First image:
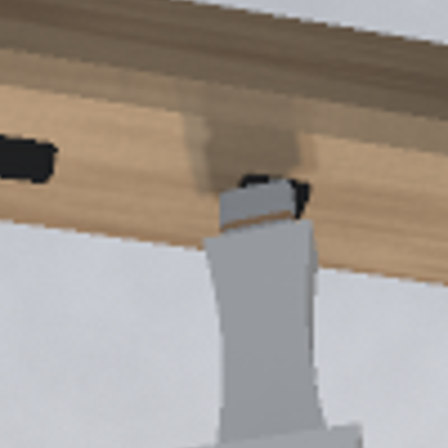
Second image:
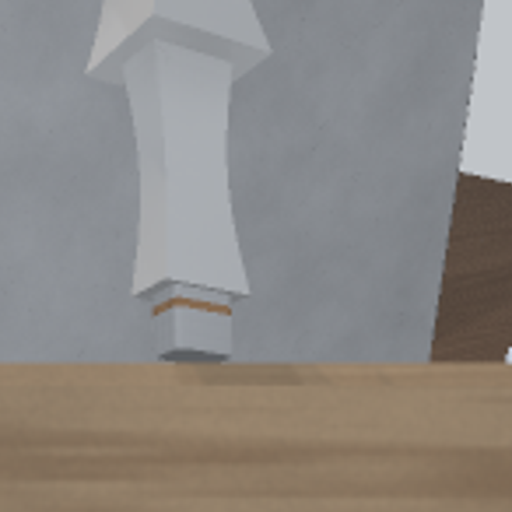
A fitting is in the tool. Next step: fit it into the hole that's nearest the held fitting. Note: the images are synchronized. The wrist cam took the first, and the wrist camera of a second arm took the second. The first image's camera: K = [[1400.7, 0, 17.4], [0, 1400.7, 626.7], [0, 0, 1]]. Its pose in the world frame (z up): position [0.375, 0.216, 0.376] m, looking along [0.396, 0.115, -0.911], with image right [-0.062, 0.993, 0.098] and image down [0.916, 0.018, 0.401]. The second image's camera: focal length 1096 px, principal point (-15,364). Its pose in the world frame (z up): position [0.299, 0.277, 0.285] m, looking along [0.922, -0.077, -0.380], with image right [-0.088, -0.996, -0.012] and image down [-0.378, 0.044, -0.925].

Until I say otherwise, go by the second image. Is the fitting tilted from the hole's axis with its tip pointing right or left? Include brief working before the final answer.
Tip at (194,357)
30 mm back along its center line: (177,61)
If it were straight, that would be at (188,32)
The difference has a component of 11.5 px left
At about 10.79 px/mm, that's 11.5 / 10.79 = 1.1 mm
Its rear end leans asin(1.1 / 30) = 2° that way, so its tip points right
Answer: right
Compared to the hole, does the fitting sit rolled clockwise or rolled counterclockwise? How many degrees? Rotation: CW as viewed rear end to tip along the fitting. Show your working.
Across its tip, its midline runs from (164,352) to (222,362)
Matched to the hole, that would run from (158,357) to (230,357)
So it's rolled about 27° counterclockwise
Answer: counterclockwise, 27 deg
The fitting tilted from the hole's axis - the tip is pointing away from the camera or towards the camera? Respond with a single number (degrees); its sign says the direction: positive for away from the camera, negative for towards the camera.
-11
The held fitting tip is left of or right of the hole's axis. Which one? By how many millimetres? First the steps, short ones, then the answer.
Tip at (194,357), hole at (176,370)
Gap along the axis ≈ 1.1 mm
Pushed straight in, it lands at (194,369)
Its miss has a component of 18.1 px right
Scale that way ≈ 11.41 px/mm
Offset = 18.1 / 11.41 = 1.6 mm
Answer: right, 1.6 mm
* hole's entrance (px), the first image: (271,197)
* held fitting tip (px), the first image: (257,200)
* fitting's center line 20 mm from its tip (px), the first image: (270,380)
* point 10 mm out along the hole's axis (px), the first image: (285,266)
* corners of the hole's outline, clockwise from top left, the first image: (243,172), (315,183), (299,222), (229,212)
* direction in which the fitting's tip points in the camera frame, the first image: [0.03, -0.88, 0.47]
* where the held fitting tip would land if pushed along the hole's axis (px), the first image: (255,193)
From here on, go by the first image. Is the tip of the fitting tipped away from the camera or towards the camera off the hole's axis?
towards
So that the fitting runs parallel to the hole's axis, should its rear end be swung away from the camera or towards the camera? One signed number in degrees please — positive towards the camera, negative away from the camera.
10
